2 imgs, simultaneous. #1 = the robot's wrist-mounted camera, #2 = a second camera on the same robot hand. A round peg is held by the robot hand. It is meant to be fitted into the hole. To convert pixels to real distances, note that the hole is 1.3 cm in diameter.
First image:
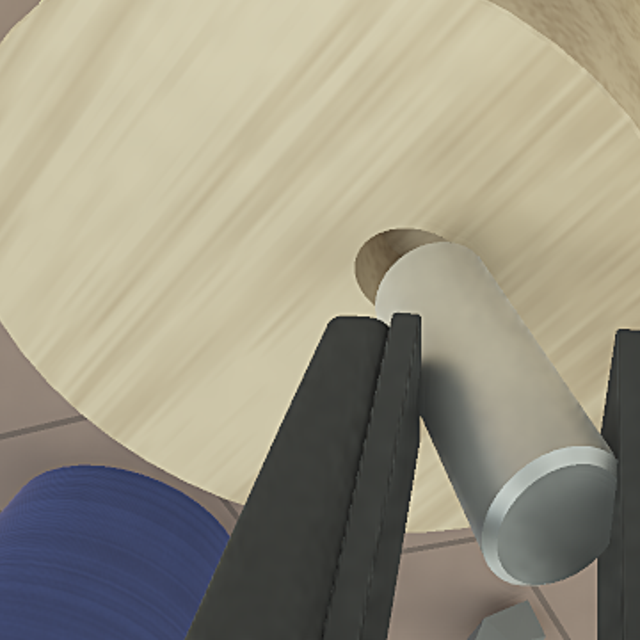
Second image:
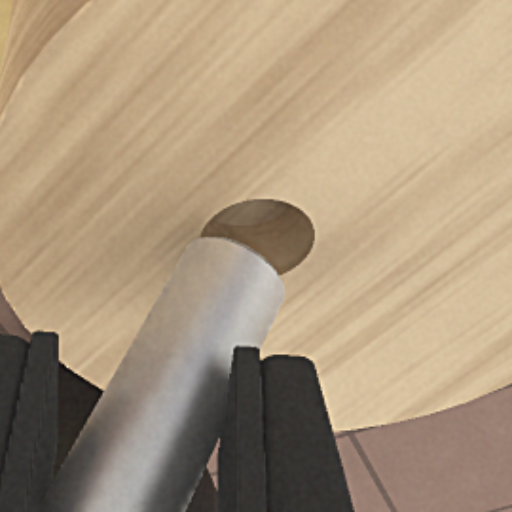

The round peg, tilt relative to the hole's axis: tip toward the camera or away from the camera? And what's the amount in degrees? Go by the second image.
toward, 7°
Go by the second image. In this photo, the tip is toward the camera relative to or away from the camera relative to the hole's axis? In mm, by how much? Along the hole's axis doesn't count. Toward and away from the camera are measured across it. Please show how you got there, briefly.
The second image: tip at x=237, y=267, hole at x=257, y=241
The first image: tip at x=430, y=291, hole at x=414, y=277
Let g be the gap along the axis, d the offset away from the second image's camera, and s the offset to the right in the second image
s ≈ -2.5 mm
In the second image it looks 2.4 mm out along the axis: 0.73 g + 0.68 d + 0.01 s = 2.4
In the first image it looks 0.8 mm out along the axis: 0.7 g - 0.64 d + 0.32 s = 0.8
Solving: g = 2.8 mm, d = 0.6 mm
Answer: away, 0.6 mm
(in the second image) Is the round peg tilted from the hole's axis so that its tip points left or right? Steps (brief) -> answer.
Tip at x=237, y=267
20 mm back along its center line: x=151, y=433
If it were straight, that would be at x=261, y=434
The difference has a component of 111.0 px left
At about 10.68 px/mm, that's 111.0 / 10.68 = 10.4 mm
Its tail end leans asin(10.4 / 20) = 31° that way, so its tip points right
Answer: right
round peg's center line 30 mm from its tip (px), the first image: x=541, y=488
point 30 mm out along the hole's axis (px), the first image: x=321, y=537
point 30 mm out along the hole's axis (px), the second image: x=301, y=503
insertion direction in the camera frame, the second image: [-0.08, -0.57, 0.82]
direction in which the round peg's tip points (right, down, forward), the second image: [0.44, -0.65, 0.63]
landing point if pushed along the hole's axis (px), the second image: x=234, y=248
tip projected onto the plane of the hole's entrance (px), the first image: x=437, y=272
